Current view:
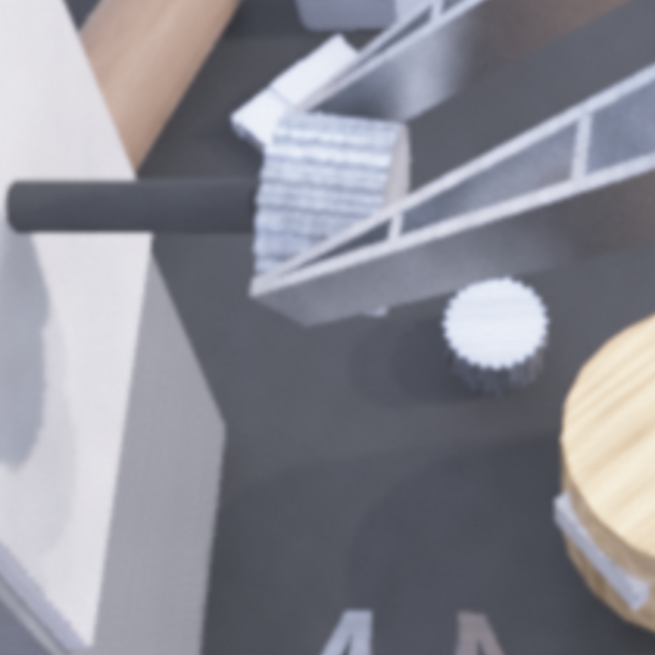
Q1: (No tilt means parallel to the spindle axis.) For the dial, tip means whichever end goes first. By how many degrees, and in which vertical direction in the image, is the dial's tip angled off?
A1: 6.1° up
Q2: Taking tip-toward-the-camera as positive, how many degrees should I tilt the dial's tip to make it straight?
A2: 2.2 degrees
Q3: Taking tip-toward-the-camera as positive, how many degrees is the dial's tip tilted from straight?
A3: -2.2 degrees
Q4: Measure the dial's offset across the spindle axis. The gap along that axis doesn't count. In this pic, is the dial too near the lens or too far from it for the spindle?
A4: Too near
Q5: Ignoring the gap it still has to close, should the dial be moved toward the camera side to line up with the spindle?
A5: No
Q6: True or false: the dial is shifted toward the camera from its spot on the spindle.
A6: True
